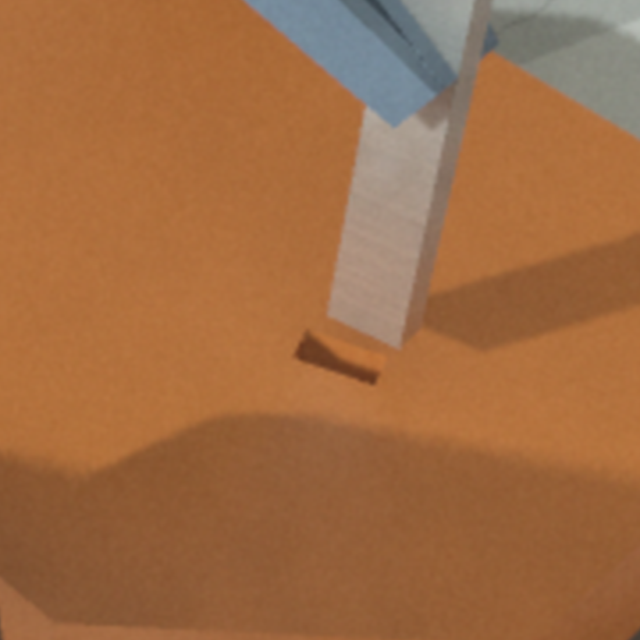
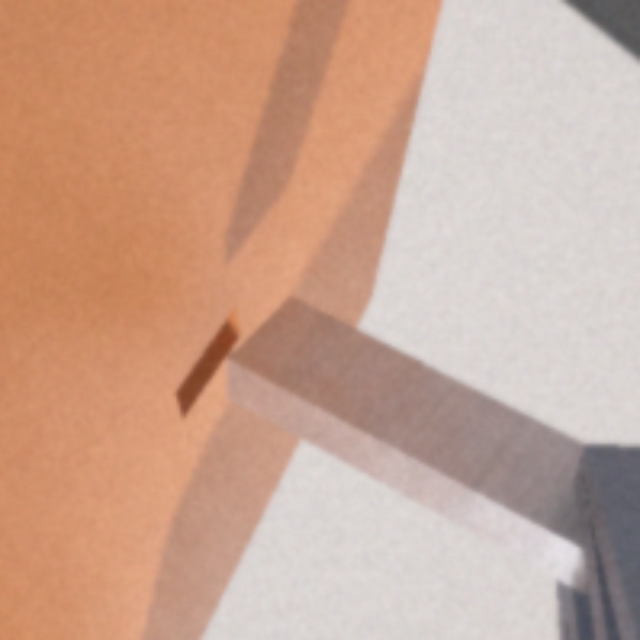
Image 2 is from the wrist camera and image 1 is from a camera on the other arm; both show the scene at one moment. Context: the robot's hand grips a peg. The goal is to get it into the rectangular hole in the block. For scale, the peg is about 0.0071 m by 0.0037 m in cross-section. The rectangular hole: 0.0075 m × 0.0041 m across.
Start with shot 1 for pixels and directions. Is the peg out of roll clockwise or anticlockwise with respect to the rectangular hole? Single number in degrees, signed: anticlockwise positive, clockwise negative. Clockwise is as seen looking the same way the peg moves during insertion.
-14.7

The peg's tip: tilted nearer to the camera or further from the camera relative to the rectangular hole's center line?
Nearer

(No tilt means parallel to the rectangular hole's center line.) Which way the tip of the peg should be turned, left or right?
It should be turned to the left.

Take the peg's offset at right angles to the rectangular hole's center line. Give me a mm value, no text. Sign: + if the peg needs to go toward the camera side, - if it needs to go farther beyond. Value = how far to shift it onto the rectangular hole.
2.1

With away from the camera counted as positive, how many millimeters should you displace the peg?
-2.1 mm

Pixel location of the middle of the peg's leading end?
x=373, y=322

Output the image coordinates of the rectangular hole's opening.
x=340, y=357

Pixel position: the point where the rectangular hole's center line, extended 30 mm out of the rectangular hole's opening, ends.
x=412, y=76

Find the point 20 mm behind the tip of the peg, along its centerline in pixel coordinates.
x=413, y=125

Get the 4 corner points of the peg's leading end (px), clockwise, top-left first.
x=327, y=315, x=348, y=295, x=420, y=328, x=399, y=349

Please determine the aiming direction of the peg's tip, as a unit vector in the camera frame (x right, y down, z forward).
[-0.10, 0.76, 0.64]

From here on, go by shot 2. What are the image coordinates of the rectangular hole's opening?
x=209, y=363

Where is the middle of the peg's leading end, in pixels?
x=258, y=346

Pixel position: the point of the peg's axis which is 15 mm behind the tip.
x=456, y=449

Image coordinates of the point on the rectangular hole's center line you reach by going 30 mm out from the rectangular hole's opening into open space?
x=622, y=571

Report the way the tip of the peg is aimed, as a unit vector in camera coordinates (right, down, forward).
[-0.83, -0.42, 0.38]

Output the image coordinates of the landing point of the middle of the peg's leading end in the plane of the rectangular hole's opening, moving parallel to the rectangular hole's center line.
x=219, y=326

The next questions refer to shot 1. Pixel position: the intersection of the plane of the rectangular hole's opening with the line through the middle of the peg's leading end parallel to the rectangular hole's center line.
x=366, y=347

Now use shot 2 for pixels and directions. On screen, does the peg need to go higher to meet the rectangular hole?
No

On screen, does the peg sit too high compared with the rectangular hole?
Yes
